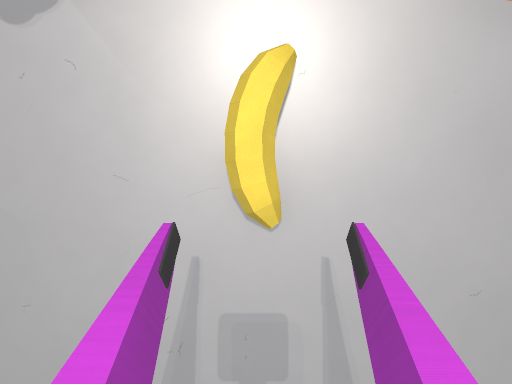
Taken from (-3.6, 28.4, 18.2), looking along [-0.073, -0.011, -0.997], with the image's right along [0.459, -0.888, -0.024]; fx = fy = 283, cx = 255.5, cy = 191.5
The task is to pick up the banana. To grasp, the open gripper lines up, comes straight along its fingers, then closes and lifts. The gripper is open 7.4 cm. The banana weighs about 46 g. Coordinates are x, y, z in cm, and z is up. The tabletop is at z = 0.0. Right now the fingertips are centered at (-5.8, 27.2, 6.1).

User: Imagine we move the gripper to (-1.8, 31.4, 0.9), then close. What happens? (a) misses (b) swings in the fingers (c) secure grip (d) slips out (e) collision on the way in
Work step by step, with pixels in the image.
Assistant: Open fingertips: (171, 123) and (293, 122)
Their height above the table: 0.9 cm
Way in: clear.
The fingers overlap it by 2.7 cm from their tips.
Width at the pads: 3.0 cm
Once gripped, the pads press on it about 5° from head-on.
Weight: about 46 g
Center of mass: (257, 135)
The pads can hold that.
Answer: c

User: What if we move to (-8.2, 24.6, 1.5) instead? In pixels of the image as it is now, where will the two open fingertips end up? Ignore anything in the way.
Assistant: (222, 269) and (345, 270)

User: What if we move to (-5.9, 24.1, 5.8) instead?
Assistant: (241, 261) and (408, 262)

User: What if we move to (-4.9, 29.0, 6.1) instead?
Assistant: (151, 194) and (323, 193)

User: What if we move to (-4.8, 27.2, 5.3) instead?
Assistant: (192, 208) and (353, 208)

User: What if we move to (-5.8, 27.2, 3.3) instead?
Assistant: (193, 219) and (332, 220)

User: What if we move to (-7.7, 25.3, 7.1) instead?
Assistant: (191, 297) and (375, 299)

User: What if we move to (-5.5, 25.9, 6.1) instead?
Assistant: (208, 238) and (379, 239)
